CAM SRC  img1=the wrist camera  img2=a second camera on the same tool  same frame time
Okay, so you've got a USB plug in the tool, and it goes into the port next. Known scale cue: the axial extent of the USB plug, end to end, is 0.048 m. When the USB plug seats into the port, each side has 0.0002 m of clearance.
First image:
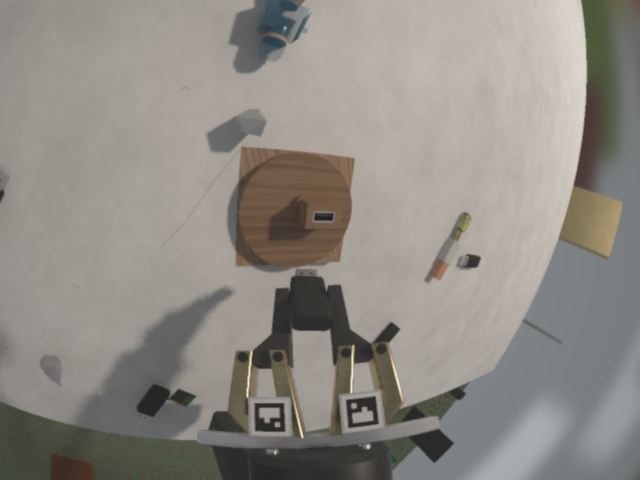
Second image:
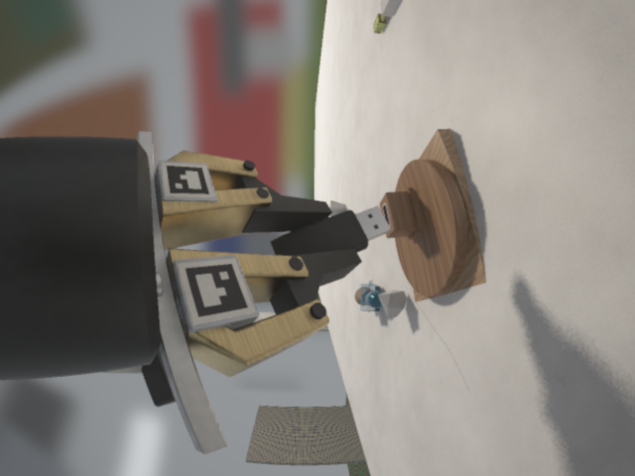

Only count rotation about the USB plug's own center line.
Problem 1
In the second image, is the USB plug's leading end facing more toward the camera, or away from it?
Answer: Away
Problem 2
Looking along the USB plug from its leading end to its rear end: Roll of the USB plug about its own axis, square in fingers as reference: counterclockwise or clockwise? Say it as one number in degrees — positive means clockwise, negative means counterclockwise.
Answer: -8
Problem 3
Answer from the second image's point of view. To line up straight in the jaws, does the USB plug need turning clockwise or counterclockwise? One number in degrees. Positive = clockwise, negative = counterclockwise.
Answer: -8
